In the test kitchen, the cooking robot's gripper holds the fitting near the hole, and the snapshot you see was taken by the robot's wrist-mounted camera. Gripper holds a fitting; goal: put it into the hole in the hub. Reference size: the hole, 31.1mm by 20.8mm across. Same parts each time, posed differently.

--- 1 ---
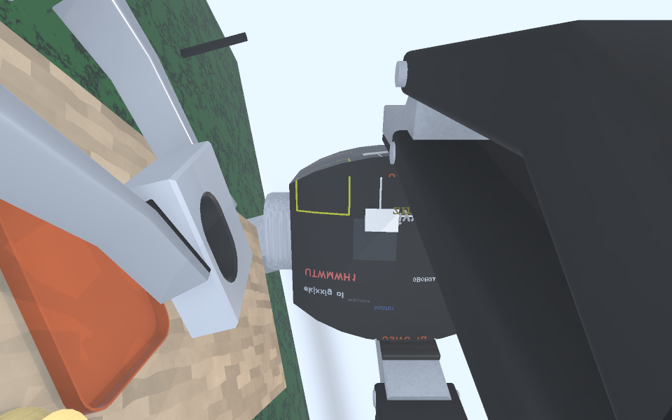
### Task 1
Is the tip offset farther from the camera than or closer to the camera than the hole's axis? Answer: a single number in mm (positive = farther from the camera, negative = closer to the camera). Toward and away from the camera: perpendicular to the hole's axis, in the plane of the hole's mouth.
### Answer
+5.0

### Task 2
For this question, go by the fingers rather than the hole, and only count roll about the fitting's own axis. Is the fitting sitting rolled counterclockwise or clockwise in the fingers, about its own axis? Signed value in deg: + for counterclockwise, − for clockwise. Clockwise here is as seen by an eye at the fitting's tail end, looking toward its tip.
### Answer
-11

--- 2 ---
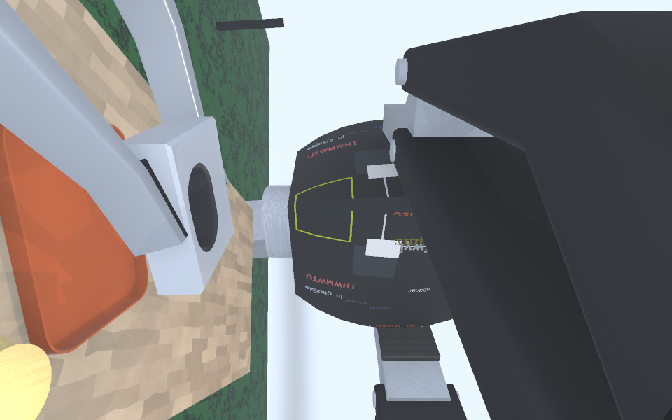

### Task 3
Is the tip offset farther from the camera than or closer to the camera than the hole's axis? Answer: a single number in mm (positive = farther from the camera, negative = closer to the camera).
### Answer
-3.8

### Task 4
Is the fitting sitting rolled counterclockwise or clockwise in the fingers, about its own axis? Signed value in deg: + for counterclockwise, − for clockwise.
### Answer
+13
